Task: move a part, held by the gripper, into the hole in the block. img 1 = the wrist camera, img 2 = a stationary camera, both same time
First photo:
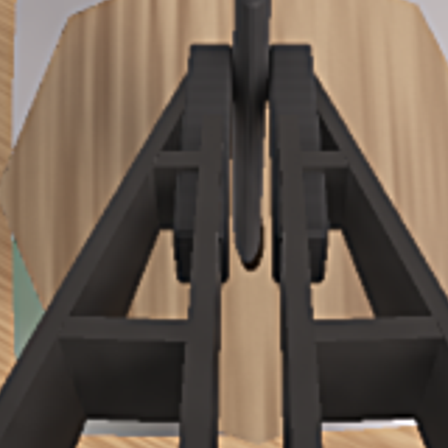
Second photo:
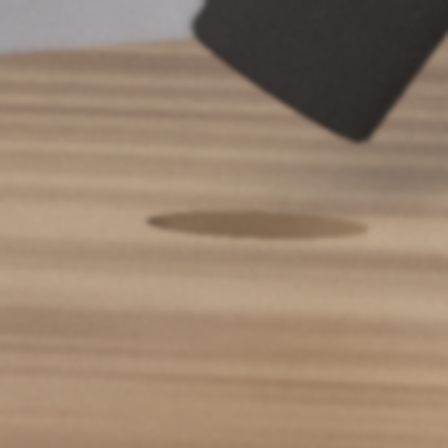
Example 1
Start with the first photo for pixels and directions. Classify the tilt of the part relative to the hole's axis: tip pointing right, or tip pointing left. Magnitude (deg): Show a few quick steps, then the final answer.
Tip at (246, 230)
30 mm back along its center line: (249, 103)
If it were straight, that would be at (245, 226)
The difference has a component of 4.0 px right
At about 8.03 px/mm, that's 4.0 / 8.03 = 0.5 mm
Its top leans asin(0.5 / 30) = 1° that way, so its tip points left
=> 1 deg left

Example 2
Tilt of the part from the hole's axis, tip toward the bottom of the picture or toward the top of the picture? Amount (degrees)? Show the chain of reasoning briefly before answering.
Tip at (246, 230)
30 mm back along its center line: (249, 103)
If it were straight, that would be at (245, 226)
The difference has a component of 126.6 px toward the top of the picture
At about 7.97 px/mm, that's 126.6 / 7.97 = 15.9 mm
Its top leans asin(15.9 / 30) = 32° that way, so its tip points toward the bottom of the picture
=> 32 deg down

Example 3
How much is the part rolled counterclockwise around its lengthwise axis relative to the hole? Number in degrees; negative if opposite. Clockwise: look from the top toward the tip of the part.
-2

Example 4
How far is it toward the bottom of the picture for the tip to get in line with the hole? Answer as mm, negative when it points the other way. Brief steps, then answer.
Tip at (246, 230), hole at (250, 235)
Gap along the axis ≈ 7.9 mm
Pushed straight in, it lands at (247, 231)
Its miss has a component of 3.7 px toward the top of the picture
Scale that way ≈ 5.94 px/mm
Offset = 3.7 / 5.94 = 0.6 mm
=> 0.6
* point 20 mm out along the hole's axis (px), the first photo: (250, 233)
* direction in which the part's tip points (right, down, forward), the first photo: [-0.02, 0.70, 0.71]
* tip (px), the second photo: (275, 87)
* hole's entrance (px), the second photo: (256, 225)
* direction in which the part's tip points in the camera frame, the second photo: [-0.49, 0.70, 0.51]
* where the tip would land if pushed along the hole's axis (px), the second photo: (268, 222)

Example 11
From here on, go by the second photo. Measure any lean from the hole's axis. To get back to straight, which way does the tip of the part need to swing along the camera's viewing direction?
Toward the camera

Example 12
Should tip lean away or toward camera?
toward
